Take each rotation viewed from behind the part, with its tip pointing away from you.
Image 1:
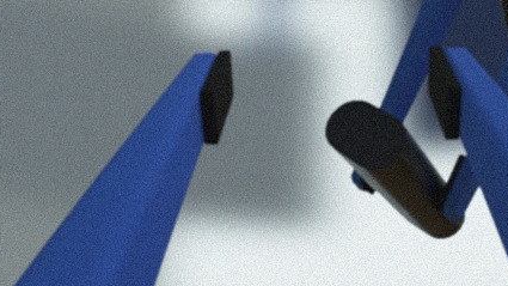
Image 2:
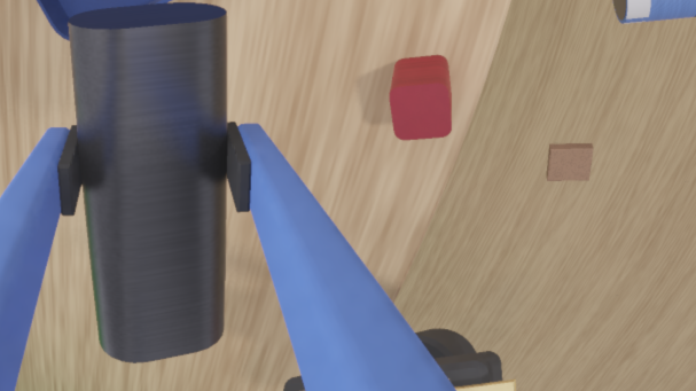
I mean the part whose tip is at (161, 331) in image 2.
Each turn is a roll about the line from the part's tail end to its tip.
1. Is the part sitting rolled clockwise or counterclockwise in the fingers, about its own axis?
Counterclockwise

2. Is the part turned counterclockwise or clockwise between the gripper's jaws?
Counterclockwise
